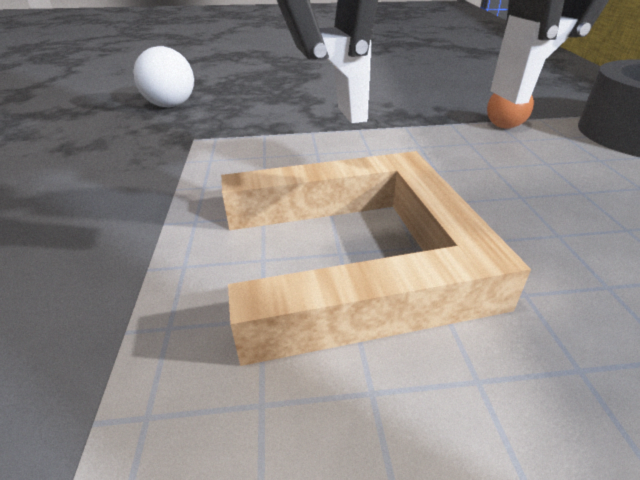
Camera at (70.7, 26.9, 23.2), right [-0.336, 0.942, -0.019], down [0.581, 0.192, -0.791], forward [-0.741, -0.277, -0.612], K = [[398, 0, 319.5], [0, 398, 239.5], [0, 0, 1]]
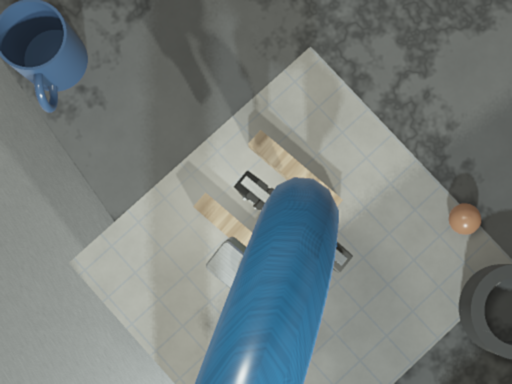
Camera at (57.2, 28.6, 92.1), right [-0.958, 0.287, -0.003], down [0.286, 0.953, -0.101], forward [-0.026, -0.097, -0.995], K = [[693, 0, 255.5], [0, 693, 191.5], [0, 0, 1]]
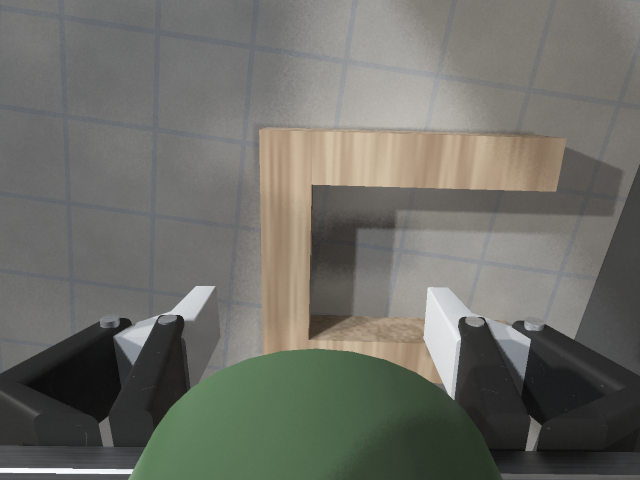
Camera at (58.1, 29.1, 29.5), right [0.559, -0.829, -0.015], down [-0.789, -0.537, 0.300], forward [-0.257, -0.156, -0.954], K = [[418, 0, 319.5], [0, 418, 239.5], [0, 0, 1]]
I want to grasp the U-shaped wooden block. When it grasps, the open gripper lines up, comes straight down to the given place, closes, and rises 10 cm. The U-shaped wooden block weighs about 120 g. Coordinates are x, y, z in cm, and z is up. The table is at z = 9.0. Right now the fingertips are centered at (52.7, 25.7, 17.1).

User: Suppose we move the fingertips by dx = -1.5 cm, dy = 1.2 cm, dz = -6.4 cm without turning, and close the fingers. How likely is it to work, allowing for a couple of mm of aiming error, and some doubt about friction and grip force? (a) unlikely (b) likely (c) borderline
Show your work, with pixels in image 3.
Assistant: Open fingertips: (214, 261) and (355, 261)
Their height above the table: 1.7 cm
Way in: clear.
The fingers overlap it by 0.9 cm from their tips.
Width at the pads: 2.2 cm
Once gripped, the pads press on it head-on.
Weight: about 120 g
Center of mass: (371, 259), 4.1 cm horizontally from the middle of where it's gripped
The pads can hold that.
Answer: b

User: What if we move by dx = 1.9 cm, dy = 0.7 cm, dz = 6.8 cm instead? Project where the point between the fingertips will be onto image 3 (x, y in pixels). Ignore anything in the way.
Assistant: (349, 402)

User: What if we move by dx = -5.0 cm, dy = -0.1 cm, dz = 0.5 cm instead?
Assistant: (243, 427)
